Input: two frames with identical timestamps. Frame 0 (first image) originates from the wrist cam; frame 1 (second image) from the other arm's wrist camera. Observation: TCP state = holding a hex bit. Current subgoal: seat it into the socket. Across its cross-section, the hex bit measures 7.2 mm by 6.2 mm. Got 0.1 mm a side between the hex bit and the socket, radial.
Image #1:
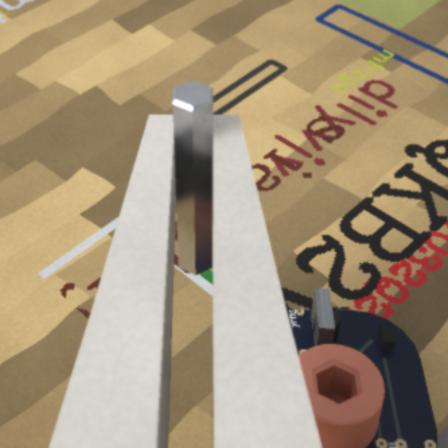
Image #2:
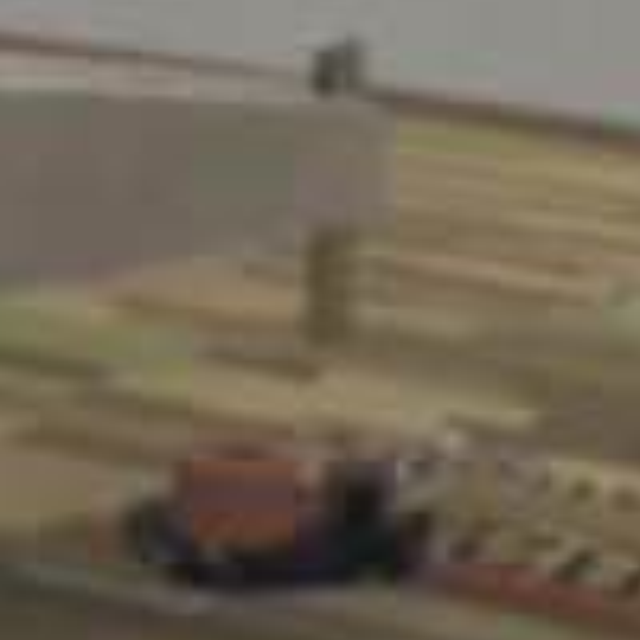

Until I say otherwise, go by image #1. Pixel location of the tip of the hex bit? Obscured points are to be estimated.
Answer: [195, 261]
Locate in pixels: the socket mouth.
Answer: [337, 381]
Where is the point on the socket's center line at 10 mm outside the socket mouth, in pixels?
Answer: [342, 345]
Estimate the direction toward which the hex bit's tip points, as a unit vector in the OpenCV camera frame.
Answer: [0.07, 0.75, 0.65]
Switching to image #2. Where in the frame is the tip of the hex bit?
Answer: [330, 342]
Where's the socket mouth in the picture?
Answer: [237, 451]
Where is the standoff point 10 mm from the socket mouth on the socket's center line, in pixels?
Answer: [242, 374]
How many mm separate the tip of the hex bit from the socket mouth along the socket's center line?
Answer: 7 mm
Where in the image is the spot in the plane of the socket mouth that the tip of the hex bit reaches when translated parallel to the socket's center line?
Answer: [326, 392]
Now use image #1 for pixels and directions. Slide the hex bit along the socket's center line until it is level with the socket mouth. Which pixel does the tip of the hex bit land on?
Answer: [196, 285]
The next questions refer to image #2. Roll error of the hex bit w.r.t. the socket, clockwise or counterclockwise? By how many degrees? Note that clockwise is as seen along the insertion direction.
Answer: Clockwise, 0.9°
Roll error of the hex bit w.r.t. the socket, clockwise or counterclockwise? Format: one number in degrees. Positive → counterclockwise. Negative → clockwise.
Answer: -0.9
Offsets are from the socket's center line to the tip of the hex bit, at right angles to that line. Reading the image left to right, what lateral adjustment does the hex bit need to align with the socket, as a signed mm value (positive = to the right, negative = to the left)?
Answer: -11 mm
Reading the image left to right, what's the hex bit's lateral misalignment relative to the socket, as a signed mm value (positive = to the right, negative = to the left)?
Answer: +11 mm
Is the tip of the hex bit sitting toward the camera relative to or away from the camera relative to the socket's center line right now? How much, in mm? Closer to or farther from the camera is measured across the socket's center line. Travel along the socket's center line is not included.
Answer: Away, 29 mm
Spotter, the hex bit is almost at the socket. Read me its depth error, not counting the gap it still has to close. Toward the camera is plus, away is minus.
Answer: -29 mm
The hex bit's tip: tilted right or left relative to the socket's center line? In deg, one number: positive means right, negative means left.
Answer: 2.5
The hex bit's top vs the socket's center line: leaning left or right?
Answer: Left
